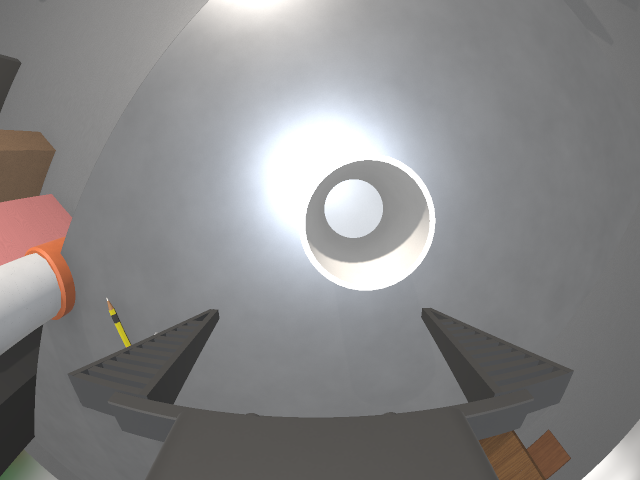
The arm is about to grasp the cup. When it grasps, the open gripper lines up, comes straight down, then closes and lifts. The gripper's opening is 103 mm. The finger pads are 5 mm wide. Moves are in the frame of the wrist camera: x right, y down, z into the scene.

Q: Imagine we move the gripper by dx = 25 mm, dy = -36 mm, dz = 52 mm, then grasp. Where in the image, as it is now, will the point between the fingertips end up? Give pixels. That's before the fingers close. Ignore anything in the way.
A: [358, 241]

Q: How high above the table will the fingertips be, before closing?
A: 47 mm

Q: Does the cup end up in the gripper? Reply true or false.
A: true

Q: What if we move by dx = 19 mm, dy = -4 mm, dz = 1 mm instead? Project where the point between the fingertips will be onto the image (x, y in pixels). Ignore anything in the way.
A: [358, 306]

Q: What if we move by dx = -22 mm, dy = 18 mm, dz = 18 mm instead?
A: [281, 338]

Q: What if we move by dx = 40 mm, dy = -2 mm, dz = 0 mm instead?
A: [400, 310]
